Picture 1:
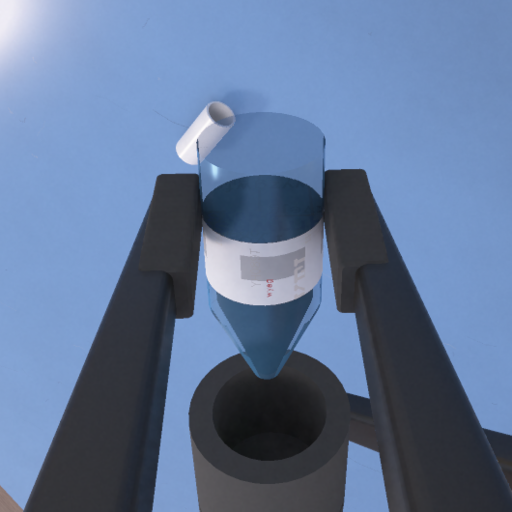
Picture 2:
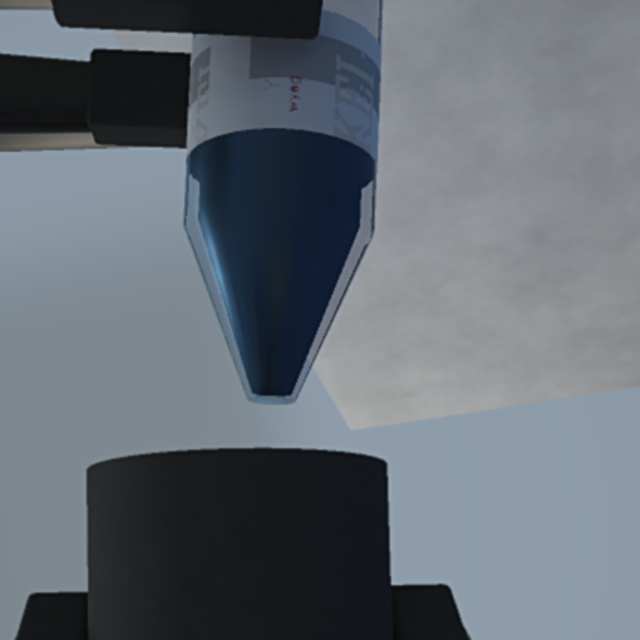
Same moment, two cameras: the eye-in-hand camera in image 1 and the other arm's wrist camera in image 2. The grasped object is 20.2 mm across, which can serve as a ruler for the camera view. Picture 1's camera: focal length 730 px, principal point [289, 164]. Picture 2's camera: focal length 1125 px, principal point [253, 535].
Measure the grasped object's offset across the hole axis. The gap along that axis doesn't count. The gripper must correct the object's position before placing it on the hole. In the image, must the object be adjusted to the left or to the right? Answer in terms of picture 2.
To the left
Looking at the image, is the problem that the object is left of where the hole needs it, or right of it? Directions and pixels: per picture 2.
It's right of it.
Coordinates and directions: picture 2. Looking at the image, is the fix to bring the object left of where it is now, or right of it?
The fix is to bring it left.
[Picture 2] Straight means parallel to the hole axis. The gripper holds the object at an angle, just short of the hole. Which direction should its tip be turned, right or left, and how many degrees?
Right, 4 degrees
